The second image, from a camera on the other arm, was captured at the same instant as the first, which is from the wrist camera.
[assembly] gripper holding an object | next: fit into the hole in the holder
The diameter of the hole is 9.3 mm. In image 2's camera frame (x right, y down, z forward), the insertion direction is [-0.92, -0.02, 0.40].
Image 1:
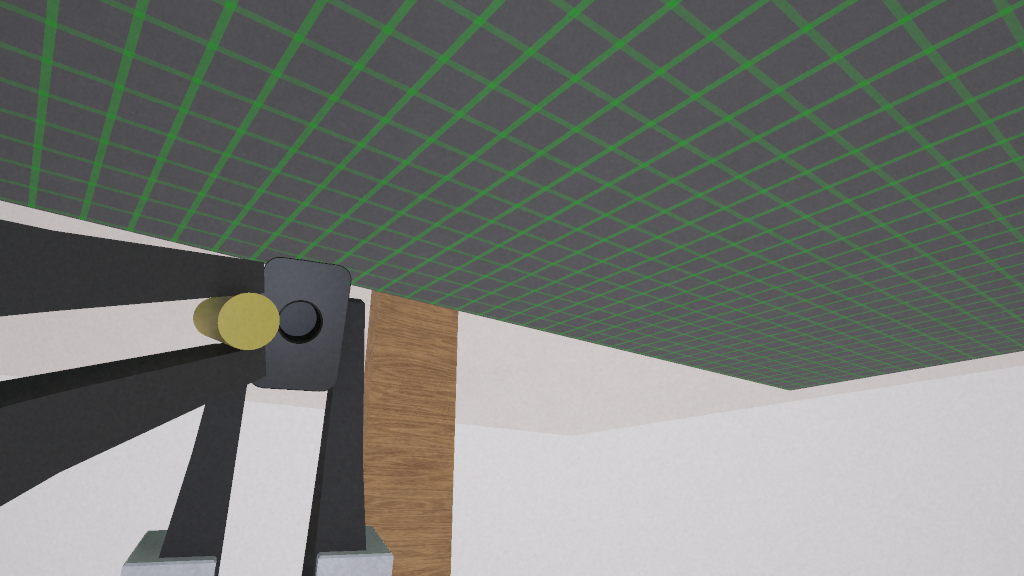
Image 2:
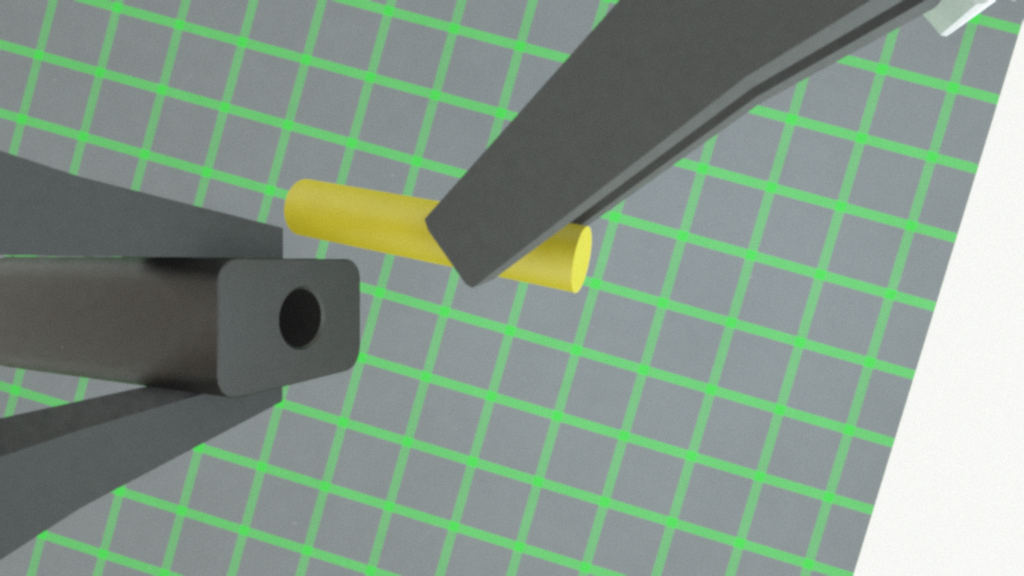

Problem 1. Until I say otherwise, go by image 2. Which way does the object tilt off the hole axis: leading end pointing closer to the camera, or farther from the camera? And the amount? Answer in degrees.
4° closer
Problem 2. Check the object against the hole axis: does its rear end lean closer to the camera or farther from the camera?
farther
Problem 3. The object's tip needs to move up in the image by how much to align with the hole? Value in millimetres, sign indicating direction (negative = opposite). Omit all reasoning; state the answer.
-17.6
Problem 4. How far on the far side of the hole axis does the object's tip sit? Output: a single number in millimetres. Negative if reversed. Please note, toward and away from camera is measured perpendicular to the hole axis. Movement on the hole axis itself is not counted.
-0.9
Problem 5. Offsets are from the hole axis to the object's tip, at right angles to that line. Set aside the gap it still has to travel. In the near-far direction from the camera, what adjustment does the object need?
Move it farther from the camera.
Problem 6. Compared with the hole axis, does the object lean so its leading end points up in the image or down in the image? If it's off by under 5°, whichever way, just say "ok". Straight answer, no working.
up
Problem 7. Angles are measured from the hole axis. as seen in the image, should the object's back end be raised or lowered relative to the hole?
it should be raised.
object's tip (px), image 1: (215, 317)
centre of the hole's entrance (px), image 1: (300, 321)
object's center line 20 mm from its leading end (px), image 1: (227, 318)
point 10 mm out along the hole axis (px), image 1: (302, 325)
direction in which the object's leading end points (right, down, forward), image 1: [-0.54, 0.05, 0.84]
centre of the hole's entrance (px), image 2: (303, 318)
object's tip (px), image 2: (304, 207)
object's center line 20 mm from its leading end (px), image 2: (414, 228)
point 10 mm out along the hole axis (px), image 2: (353, 321)
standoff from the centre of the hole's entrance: 1.0 mm
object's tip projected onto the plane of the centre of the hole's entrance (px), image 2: (299, 207)
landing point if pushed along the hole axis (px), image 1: (216, 317)
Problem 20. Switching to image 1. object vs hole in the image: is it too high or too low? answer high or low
high
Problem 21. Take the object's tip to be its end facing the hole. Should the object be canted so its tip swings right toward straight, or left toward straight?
Right
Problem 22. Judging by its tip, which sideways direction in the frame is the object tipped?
Left
